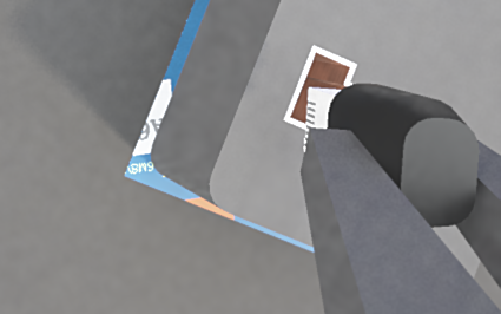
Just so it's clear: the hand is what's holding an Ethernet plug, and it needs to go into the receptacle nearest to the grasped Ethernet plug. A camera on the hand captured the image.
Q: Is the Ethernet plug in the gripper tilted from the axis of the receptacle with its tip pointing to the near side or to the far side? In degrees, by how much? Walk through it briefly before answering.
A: If it were straight, the Ethernet plug would be seen about 33° from end-on
It's seen about 21° from end-on
Its rear end leans 33 - 21 = 12° to the near side, so its tip points to the far side
Answer: Far side, 12°
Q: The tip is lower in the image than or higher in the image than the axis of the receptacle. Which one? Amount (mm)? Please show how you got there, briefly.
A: Tip at [326, 124], receptacle at [320, 92]
Gap along the axis ≈ 8.1 mm
Pushed straight in, it lands at [299, 116]
Its miss has a component of 28.7 px toward the bottom of the picture
Scale that way ≈ 5.84 px/mm
Offset = 28.7 / 5.84 = 4.9 mm
Answer: Lower, 4.9 mm
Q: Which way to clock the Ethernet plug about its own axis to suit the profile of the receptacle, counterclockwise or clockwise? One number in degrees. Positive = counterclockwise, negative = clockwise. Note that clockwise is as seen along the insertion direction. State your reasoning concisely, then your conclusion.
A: Across its tip, its midline runs from [323, 159] to [328, 88]
Matched to the receptacle, that would run from [312, 157] to [340, 91]
So it's rolled about 19° counterclockwise
Answer: -19
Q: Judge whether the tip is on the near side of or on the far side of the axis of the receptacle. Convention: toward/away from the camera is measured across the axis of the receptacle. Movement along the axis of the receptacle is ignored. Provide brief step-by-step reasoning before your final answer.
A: Tip at [326, 124], receptacle at [320, 92]
Gap along the axis ≈ 8.1 mm
Pushed straight in, it lands at [299, 116]
Its miss has a component of 14.1 px to the near side
Scale that way ≈ 5.41 px/mm
Offset = 14.1 / 5.41 = 2.6 mm
Answer: Near side
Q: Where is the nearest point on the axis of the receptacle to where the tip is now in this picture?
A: [348, 99]
